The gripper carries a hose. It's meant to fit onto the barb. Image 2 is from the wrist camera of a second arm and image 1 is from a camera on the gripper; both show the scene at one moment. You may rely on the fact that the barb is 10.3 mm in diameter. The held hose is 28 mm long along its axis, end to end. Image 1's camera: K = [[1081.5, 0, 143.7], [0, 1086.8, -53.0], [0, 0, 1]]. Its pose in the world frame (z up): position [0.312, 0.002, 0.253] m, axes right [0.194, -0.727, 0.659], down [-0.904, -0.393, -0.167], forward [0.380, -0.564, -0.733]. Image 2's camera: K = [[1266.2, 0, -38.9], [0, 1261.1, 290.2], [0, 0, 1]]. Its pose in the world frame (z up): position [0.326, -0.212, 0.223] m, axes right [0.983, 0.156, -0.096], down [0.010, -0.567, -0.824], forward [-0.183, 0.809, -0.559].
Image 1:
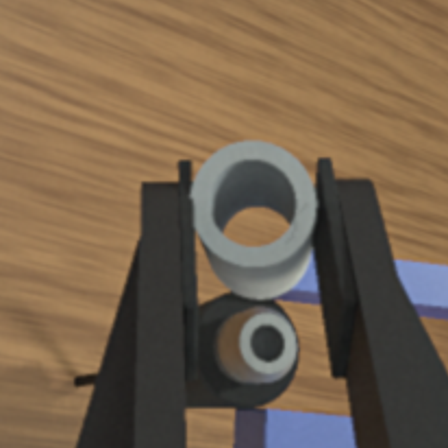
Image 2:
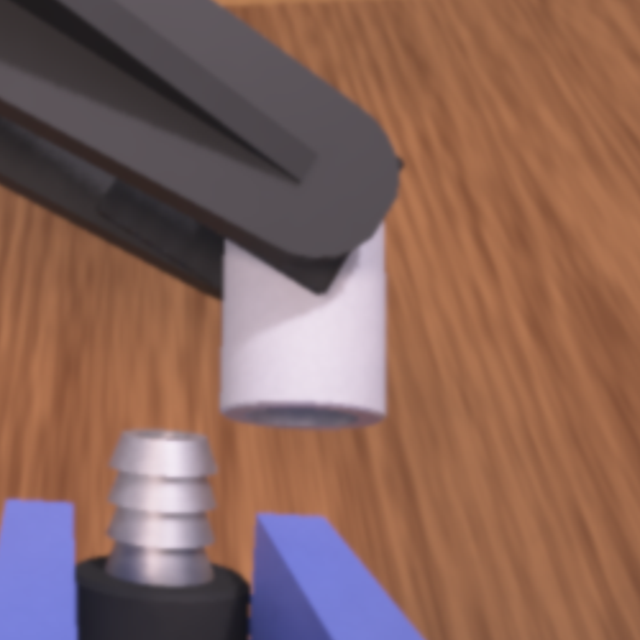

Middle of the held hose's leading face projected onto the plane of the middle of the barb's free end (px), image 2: [300, 438]

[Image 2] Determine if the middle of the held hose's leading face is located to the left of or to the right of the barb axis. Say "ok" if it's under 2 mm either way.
Right

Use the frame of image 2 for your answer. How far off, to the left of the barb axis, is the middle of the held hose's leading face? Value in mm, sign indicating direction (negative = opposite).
-12.8
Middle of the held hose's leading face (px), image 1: [258, 244]
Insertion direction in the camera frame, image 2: [-0.04, 1.00, 0.01]
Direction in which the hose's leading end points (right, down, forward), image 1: [0.12, 0.43, 0.90]
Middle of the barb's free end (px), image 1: [267, 343]
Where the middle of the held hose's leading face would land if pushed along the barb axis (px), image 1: [255, 246]

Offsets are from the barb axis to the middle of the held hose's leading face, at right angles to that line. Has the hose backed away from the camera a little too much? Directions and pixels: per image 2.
Yes

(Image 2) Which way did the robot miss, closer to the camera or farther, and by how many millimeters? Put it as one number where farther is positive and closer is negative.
+4.2 mm
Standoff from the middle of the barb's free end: 2.0 mm
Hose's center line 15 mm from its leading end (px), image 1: [255, 223]
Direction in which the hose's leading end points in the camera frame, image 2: [-0.08, 0.97, -0.25]
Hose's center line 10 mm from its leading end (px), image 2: [302, 316]
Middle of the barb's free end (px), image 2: [164, 435]
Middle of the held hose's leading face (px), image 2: [301, 417]

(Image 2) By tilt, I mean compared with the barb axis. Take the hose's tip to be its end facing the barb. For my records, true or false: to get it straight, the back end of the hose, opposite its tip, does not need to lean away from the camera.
True

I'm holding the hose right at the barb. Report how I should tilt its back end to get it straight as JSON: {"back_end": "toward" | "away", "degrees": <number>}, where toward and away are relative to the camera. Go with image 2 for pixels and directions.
{"back_end": "toward", "degrees": 15}
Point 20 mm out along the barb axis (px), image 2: [172, 225]
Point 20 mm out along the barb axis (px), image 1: [306, 334]

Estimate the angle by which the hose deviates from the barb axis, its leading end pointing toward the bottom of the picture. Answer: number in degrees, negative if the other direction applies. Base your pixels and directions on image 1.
8

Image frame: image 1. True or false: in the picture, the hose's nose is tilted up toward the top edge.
False
